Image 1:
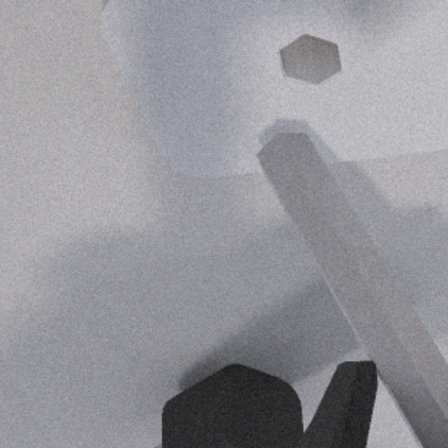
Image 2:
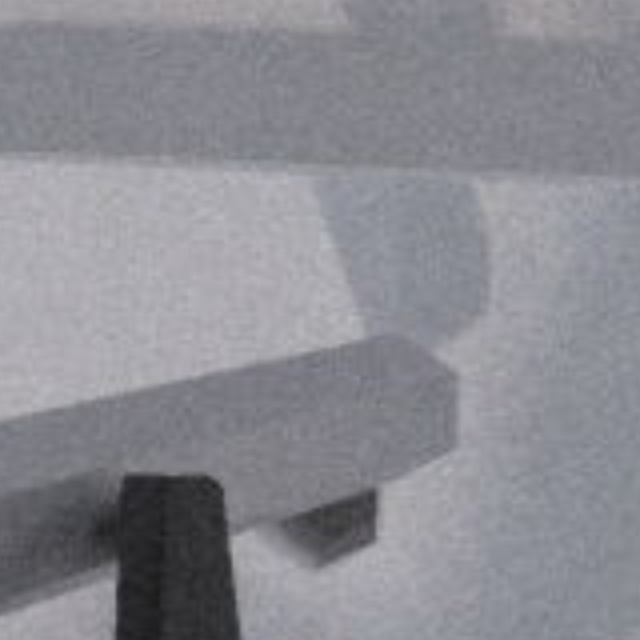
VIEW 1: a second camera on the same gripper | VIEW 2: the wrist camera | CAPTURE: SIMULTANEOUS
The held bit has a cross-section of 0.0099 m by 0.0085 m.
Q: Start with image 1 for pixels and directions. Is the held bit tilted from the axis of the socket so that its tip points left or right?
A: Left
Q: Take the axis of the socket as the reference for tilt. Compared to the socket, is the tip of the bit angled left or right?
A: Left.
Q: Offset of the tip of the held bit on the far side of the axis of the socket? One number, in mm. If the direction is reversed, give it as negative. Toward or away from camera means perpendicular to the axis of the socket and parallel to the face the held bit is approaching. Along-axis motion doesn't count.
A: +9.5
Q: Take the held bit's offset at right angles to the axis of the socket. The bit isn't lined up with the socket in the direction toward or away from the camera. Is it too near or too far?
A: Too far
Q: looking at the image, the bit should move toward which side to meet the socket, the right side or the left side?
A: the right side
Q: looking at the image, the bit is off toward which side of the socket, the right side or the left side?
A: the left side
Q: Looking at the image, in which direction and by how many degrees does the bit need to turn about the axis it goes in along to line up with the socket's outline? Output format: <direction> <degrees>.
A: clockwise 3
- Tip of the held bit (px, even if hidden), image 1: [283, 151]
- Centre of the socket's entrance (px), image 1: [311, 62]
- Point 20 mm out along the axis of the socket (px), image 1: [322, 162]
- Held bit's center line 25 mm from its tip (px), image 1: [351, 266]
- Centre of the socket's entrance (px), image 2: [315, 503]
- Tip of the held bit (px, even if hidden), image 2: [402, 404]
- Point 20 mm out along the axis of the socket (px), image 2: [273, 562]
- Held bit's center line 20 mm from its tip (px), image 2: [258, 445]
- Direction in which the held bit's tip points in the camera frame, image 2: [0.51, -0.18, 0.84]
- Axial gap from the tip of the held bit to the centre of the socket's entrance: 9.1 mm
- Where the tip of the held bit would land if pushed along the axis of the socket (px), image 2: [415, 386]
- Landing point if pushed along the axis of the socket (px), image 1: [279, 108]
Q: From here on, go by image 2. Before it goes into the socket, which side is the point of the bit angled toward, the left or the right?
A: It's angled toward the right.
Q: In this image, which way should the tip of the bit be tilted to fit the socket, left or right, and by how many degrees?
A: Left, 20 degrees
